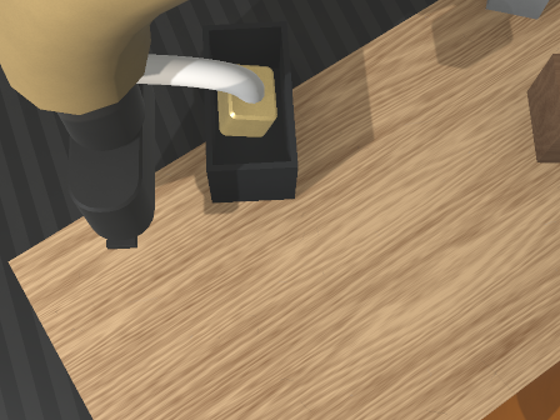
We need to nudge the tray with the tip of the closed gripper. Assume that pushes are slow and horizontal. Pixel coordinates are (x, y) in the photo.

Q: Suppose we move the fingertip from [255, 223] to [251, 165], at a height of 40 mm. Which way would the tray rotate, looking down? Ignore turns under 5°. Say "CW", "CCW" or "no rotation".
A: no rotation
